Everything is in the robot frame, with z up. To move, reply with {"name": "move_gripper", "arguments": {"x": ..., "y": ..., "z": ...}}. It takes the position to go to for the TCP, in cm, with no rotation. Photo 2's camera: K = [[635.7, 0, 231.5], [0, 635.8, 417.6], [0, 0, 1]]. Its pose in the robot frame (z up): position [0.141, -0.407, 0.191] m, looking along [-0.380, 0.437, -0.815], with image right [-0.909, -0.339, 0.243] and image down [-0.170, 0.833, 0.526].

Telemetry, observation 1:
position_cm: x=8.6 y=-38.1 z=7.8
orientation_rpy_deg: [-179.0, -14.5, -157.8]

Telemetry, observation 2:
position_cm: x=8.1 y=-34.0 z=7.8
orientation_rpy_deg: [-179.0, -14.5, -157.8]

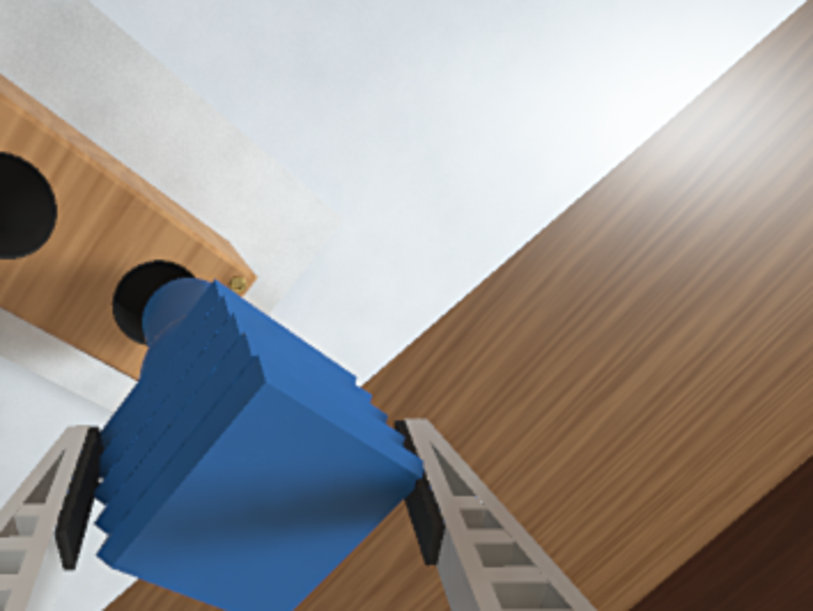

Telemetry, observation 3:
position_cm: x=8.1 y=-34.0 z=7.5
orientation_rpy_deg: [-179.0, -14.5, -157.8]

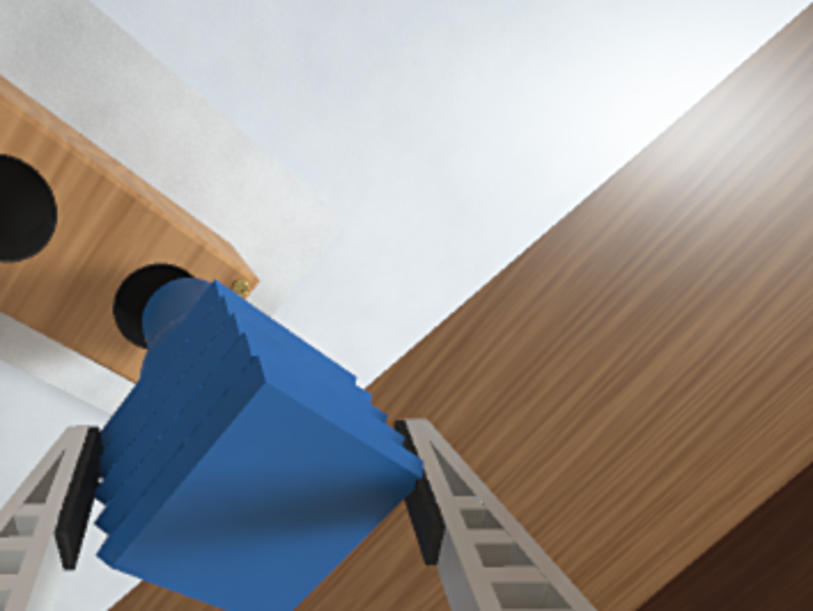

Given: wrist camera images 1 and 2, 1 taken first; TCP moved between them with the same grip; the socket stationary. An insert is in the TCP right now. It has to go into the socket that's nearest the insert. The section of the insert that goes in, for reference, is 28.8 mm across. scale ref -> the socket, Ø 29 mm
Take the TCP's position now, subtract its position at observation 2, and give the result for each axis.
x=0.0 y=0.0 z=-0.3
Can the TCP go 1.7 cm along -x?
{"name": "move_gripper", "arguments": {"x": 6.4, "y": -34.0, "z": 7.5}}
